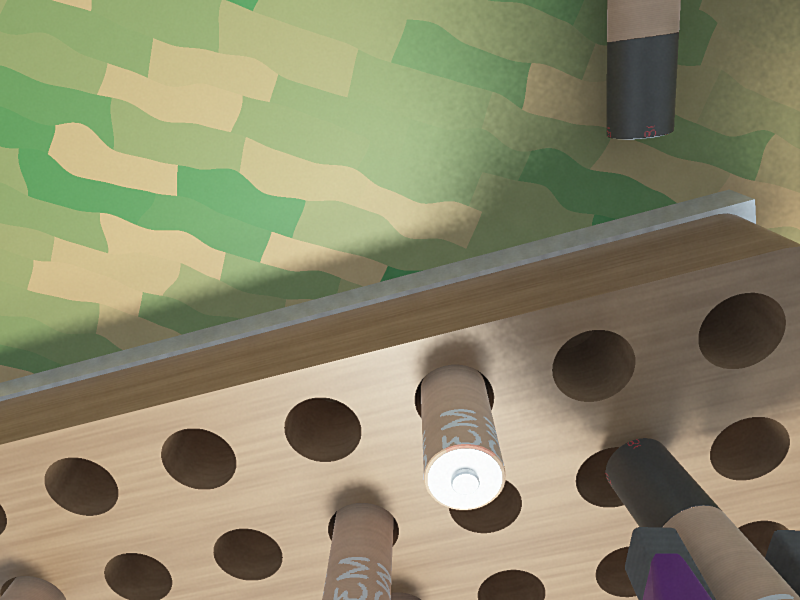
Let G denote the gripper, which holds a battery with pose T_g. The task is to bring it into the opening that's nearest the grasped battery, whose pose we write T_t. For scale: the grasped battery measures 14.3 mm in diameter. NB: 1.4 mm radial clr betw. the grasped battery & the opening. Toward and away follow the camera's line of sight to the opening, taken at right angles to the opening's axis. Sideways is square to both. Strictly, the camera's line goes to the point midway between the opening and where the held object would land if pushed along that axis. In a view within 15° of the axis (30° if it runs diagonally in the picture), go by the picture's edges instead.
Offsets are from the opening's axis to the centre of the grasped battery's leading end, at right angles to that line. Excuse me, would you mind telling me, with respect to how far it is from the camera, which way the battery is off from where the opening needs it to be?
Too near the camera

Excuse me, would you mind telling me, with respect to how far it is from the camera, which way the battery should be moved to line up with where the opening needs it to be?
Farther from the camera

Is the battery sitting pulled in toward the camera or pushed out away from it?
Pulled in toward the camera, 4 mm.

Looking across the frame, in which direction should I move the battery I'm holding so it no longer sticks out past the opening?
To the left.

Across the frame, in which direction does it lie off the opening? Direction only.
right

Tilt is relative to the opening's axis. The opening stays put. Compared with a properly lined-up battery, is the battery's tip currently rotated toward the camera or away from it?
The tip is rotated 4.7° toward the camera.

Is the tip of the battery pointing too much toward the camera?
Yes

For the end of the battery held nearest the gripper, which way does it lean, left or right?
right

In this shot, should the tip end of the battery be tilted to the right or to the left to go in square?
It should be tilted to the right.
